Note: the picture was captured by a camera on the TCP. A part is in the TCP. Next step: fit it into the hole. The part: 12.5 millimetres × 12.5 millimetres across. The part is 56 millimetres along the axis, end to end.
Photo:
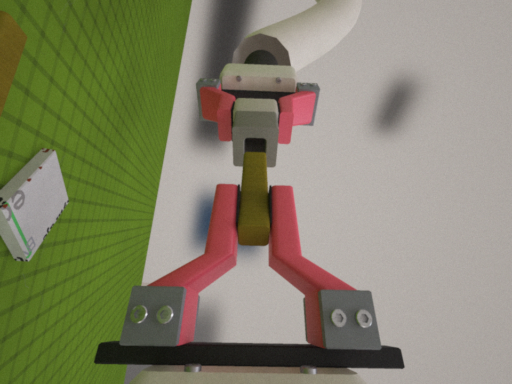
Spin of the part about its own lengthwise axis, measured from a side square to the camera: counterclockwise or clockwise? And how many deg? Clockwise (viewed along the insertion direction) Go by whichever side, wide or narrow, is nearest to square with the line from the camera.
0.7 degrees clockwise
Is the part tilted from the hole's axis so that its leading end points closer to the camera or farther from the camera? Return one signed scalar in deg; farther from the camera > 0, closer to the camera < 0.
0.0
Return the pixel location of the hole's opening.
(255, 148)
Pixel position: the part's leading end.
(254, 161)
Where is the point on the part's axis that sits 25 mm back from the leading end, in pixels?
(254, 188)
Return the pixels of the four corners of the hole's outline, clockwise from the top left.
(244, 137), (266, 138), (265, 157), (244, 157)
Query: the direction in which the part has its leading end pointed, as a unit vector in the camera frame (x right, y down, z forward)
[0.01, -0.63, 0.78]
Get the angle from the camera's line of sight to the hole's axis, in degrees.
29.0
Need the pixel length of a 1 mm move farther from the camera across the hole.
1.4
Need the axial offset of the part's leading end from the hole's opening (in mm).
15.3
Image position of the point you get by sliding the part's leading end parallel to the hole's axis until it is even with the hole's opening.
(255, 148)
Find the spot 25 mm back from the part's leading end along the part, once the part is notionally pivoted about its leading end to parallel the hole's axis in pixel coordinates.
(254, 188)
